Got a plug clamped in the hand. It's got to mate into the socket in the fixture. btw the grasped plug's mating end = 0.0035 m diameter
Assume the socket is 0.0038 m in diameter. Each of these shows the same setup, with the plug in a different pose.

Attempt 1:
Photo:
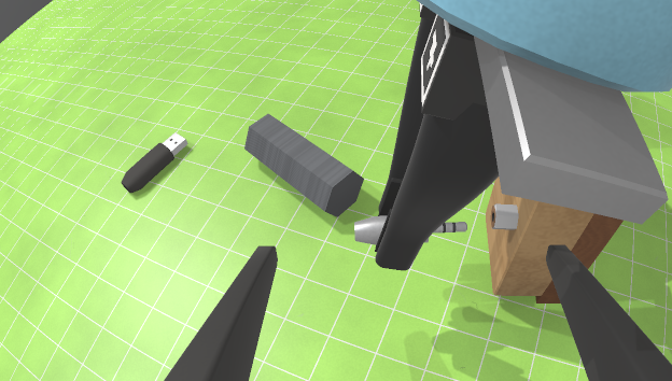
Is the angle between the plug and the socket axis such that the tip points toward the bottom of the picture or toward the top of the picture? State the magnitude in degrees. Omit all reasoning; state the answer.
up, 4 degrees
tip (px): [466, 226]
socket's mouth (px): [493, 216]
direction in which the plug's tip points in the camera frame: [0.99, -0.05, 0.10]
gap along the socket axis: 9.6 mm

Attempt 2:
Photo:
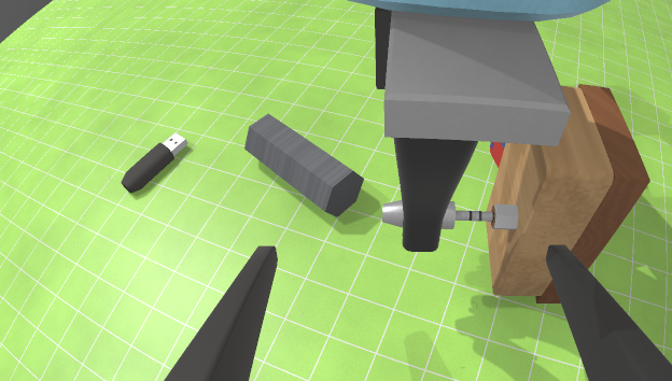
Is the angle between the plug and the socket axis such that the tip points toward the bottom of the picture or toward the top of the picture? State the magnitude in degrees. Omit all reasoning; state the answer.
0 degrees
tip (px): [492, 216]
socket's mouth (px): [493, 216]
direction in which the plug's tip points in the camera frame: [1.00, 0.03, 0.02]
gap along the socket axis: 0.1 mm

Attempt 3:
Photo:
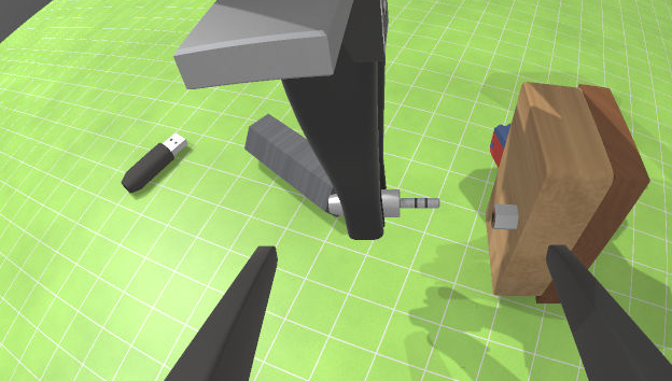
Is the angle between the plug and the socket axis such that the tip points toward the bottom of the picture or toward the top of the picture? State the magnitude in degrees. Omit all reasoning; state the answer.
up, 2 degrees
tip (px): [439, 203]
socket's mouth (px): [493, 216]
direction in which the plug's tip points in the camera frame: [1.00, -0.01, -0.04]
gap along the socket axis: 19.1 mm

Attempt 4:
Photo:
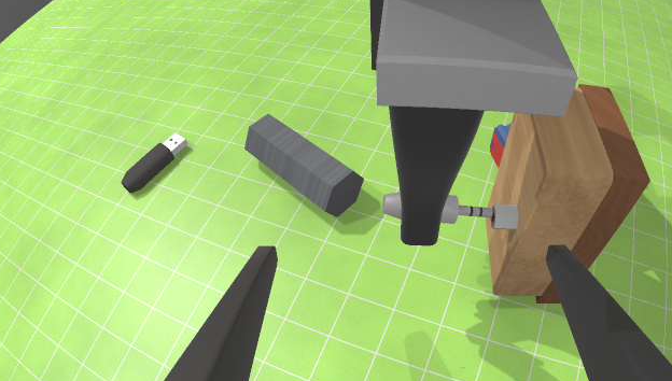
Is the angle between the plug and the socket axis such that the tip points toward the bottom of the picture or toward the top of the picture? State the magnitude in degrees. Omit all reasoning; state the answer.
down, 3 degrees
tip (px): [491, 213]
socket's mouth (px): [493, 216]
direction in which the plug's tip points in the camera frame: [0.98, 0.07, 0.19]
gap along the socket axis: 0.4 mm

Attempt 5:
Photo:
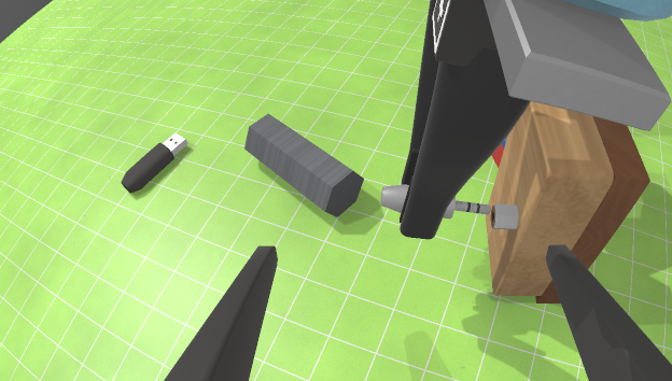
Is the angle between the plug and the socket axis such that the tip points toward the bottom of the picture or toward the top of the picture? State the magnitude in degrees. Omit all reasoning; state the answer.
down, 5 degrees
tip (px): [489, 210]
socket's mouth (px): [493, 216]
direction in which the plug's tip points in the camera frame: [0.98, 0.11, 0.14]
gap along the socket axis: 1.0 mm

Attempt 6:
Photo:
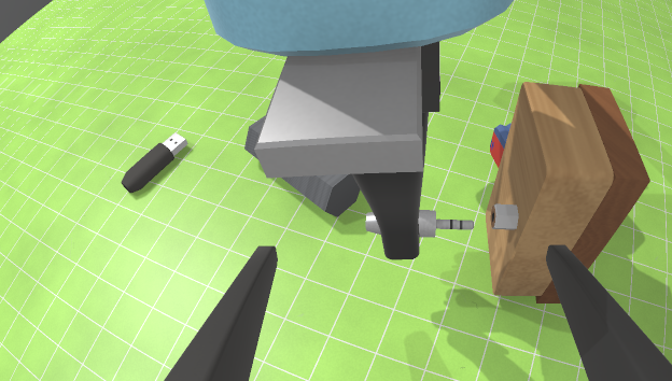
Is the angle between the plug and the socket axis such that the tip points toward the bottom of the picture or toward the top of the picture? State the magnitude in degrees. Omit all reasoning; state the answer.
0 degrees
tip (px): [473, 225]
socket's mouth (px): [493, 216]
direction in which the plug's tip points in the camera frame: [1.00, 0.03, 0.02]
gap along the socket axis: 6.1 mm

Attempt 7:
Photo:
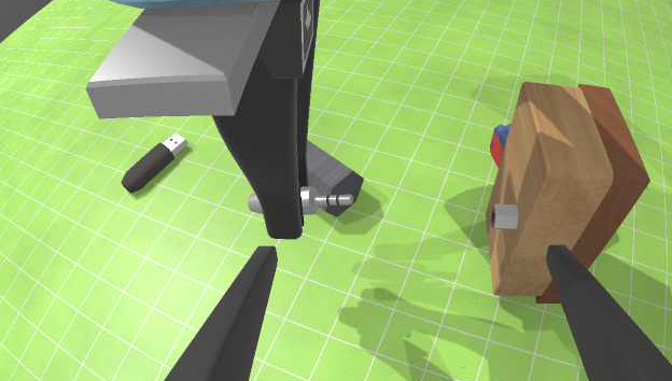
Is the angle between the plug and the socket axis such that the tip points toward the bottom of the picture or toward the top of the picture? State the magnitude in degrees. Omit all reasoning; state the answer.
up, 3 degrees
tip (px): [352, 199]
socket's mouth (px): [493, 216]
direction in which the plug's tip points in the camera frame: [0.99, 0.00, -0.17]
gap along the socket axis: 49.1 mm

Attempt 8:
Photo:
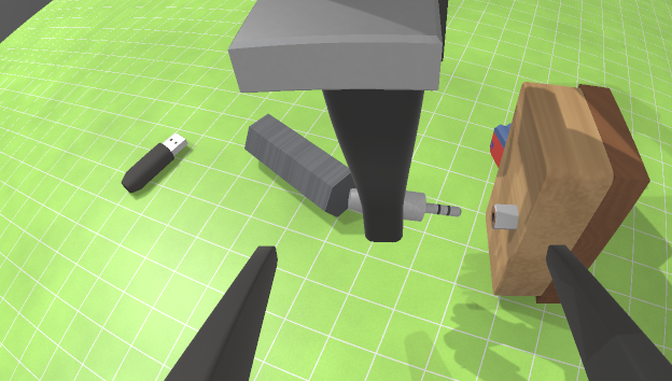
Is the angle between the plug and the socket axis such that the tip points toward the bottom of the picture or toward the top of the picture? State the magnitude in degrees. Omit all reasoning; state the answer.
down, 5 degrees
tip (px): [460, 212]
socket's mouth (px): [493, 216]
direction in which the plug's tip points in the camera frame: [0.96, 0.10, 0.25]
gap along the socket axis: 12.0 mm
